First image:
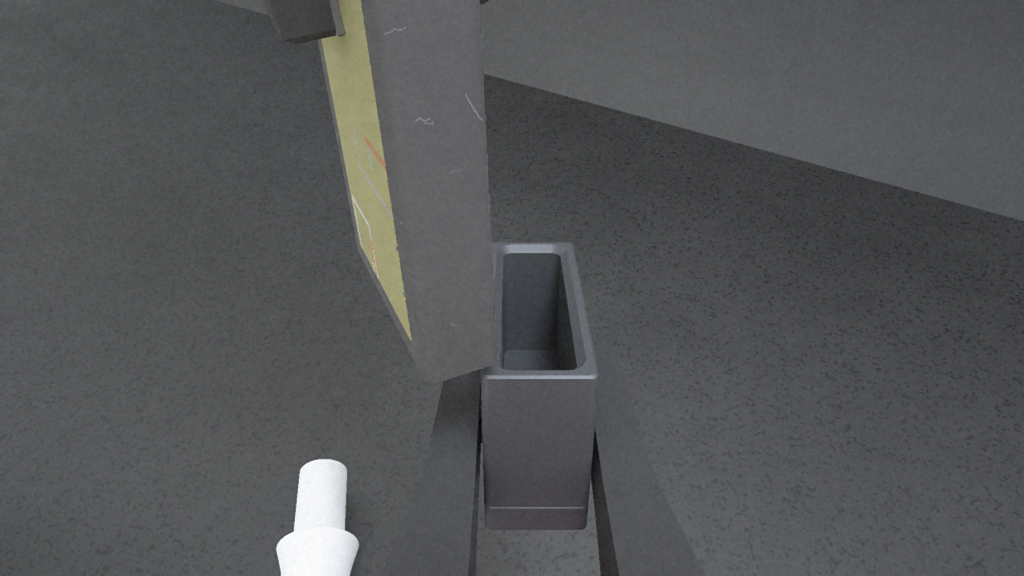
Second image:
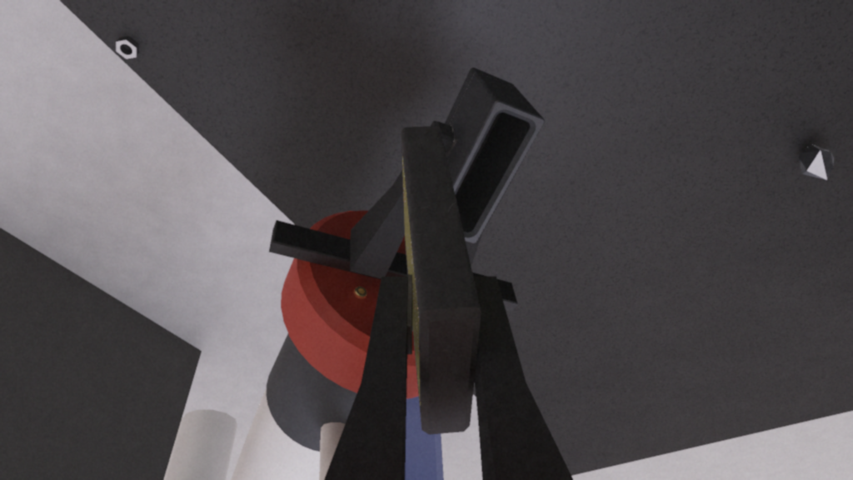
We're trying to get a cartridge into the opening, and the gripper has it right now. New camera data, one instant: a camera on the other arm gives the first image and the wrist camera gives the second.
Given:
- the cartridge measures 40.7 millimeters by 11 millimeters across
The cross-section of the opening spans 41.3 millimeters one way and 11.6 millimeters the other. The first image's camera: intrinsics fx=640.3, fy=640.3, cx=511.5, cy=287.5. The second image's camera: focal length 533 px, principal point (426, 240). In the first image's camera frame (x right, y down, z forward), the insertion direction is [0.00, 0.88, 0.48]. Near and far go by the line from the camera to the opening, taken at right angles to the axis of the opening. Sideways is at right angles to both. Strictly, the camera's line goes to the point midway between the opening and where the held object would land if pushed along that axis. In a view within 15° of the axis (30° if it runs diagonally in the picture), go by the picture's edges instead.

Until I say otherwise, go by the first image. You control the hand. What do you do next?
Tilt the cartridge's tail end 7 degrees away from the camera, pivoting on its tip. Turn it 25 degrees clockwise, as seen from its tail end. Shift the cartridge 19.5 mm right and 6.5 mm away from the camera. Then slide it straight in.

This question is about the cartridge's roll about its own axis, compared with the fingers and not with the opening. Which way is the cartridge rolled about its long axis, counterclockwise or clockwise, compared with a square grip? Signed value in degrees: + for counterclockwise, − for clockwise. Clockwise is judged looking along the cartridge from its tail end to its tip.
0
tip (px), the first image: (420, 304)
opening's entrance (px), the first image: (534, 296)
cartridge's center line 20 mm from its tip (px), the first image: (405, 194)
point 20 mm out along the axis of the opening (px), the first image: (537, 188)
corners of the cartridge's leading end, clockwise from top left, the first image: (367, 255), (409, 244), (487, 366), (434, 384)
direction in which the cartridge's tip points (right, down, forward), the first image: [0.02, 0.82, 0.58]
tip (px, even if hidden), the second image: (421, 185)
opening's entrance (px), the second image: (485, 178)
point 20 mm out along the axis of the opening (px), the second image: (502, 211)
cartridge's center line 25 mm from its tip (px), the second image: (428, 239)
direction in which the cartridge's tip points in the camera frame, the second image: [-0.09, -0.64, 0.76]
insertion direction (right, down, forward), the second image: [-0.16, -0.56, 0.81]
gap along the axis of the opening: 2.9 mm
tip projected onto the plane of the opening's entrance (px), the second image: (419, 180)
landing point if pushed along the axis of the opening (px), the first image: (421, 319)
